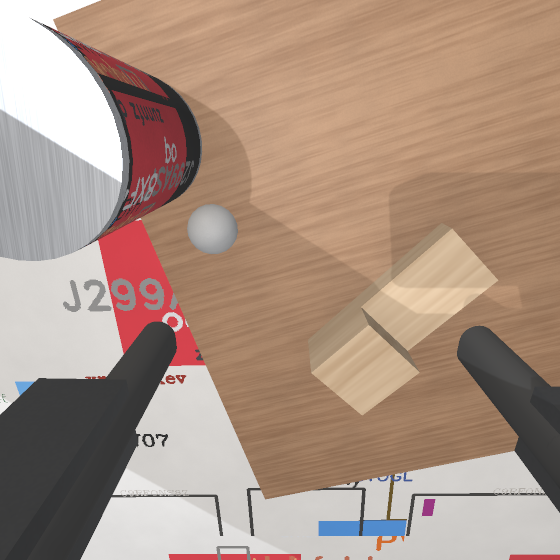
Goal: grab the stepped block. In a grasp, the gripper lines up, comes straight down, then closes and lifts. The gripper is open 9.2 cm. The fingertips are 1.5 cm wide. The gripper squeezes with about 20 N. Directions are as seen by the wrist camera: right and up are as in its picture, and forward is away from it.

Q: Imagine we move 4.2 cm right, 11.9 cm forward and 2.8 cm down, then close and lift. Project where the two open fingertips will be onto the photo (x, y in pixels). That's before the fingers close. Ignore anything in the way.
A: [291, 351] and [430, 353]

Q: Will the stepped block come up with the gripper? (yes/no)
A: yes

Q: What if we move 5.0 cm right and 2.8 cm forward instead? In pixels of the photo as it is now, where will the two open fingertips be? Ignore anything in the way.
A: [318, 327] and [544, 330]

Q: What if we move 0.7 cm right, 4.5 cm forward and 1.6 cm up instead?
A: [220, 288] and [422, 290]
